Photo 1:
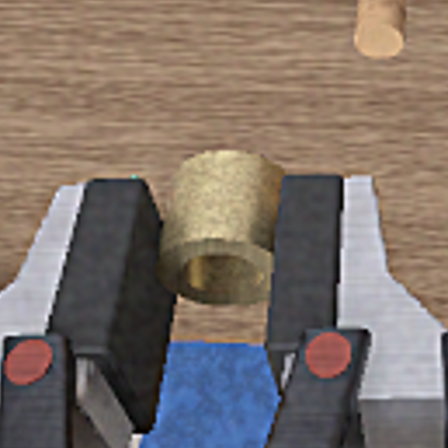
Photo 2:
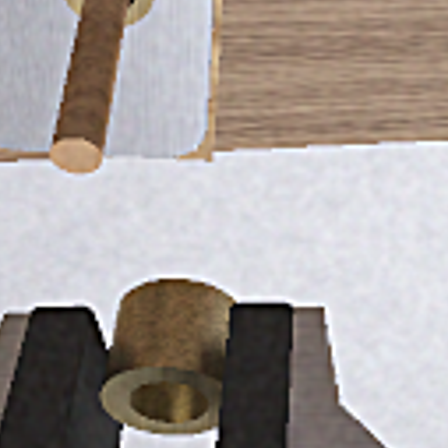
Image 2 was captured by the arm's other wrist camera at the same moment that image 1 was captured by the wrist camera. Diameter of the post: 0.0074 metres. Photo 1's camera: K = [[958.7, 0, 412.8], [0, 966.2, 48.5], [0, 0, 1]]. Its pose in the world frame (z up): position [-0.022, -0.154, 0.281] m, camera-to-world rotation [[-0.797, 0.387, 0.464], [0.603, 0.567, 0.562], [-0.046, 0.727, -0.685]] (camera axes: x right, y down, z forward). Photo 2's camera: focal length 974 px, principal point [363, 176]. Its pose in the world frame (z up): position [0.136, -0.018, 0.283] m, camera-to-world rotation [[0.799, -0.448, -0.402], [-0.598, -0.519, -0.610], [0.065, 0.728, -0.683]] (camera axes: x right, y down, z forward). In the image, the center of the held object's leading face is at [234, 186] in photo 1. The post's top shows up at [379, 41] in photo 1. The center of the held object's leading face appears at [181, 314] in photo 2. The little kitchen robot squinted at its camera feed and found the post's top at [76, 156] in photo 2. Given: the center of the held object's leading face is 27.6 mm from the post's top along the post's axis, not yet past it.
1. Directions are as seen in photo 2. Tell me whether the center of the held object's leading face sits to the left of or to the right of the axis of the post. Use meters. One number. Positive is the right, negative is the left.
0.0164
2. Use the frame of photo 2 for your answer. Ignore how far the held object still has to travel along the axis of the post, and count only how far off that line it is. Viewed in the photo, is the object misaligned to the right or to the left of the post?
Right
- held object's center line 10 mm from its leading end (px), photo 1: [224, 255]
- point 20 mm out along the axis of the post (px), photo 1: [368, 149]
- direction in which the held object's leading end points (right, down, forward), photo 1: [-0.01, -0.73, 0.68]
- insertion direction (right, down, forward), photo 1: [0.05, -0.73, 0.68]
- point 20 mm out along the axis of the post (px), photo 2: [55, 266]
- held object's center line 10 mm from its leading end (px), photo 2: [171, 383]
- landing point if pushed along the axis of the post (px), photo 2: [193, 158]
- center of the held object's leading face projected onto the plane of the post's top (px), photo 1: [267, 31]
